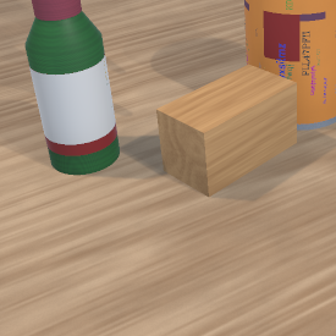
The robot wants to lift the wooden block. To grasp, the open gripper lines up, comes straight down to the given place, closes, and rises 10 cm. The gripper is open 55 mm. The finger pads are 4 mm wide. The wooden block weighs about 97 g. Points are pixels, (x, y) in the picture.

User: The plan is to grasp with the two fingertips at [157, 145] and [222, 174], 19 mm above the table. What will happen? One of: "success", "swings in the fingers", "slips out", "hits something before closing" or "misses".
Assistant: success
